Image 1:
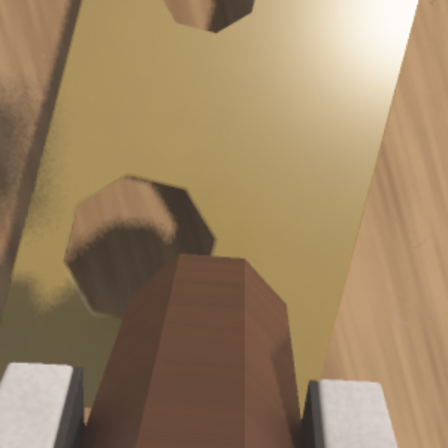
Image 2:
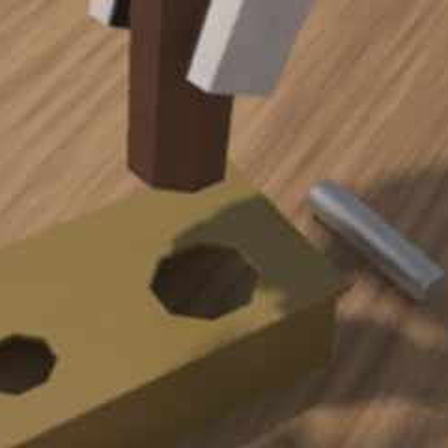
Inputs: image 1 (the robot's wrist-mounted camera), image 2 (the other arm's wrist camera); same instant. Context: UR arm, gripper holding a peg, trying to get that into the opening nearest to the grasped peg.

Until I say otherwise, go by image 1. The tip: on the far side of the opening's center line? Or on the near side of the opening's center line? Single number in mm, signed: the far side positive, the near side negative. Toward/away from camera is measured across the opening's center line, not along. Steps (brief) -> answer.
Image 1: tip at (207, 329), opening at (138, 251)
Image 2: tip at (177, 162), opening at (204, 279)
Let g be the gap along the axis, d the offset away from image 1's camera, and s the offset to the right in image 1
s ≈ 15.7 mm
In image 1 it looks 7.5 mm out along the axis: 0.26 g + 0.95 d - 0.18 s = 7.5
In image 2 it looks 31.6 mm out along the axis: 0.71 g + 0.36 d + 0.6 s = 31.6
Solving: g = 29.9 mm, d = 2.7 mm
=> 2.7
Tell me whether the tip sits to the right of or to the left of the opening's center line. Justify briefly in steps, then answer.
Tip at (207, 329), opening at (138, 251)
Gap along the axis ≈ 29.6 mm
Pushed straight in, it lands at (208, 280)
Its miss has a component of 74.6 px right
Scale that way ≈ 4.75 px/mm
Offset = 74.6 / 4.75 = 15.7 mm
=> right
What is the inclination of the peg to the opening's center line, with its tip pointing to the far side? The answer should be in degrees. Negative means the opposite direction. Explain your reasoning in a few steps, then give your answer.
If it were straight, the peg would be seen about 19° from end-on
It's seen about 27° from end-on
Its back end leans 27 - 19 = 8° to the far side, so its tip points to the near side
=> -8
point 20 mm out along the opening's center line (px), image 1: (127, 278)
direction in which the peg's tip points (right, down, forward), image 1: [0.00, -0.16, 0.99]
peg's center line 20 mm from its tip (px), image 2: (182, 95)
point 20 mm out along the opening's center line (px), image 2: (201, 226)
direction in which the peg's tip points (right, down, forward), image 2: [-0.13, 0.64, 0.76]
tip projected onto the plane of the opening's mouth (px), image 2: (183, 244)
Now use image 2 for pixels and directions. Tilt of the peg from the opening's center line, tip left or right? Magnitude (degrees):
7 deg left
